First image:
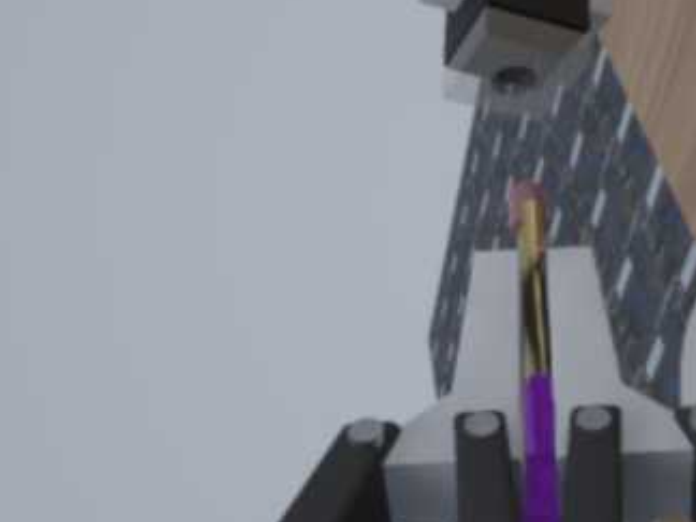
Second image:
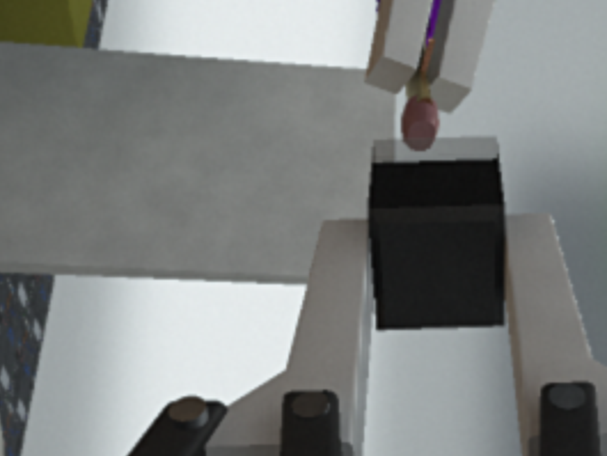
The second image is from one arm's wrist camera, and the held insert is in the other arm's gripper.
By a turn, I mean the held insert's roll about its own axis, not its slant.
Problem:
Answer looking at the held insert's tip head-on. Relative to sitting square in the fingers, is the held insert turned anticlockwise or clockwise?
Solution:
Anticlockwise
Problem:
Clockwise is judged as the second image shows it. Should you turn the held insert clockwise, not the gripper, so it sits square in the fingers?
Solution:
Yes
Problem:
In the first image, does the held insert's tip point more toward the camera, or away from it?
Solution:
Away
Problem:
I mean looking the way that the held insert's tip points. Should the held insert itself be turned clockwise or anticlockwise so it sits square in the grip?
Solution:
Anticlockwise
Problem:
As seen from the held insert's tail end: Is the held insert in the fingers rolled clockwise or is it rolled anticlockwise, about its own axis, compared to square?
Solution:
Clockwise
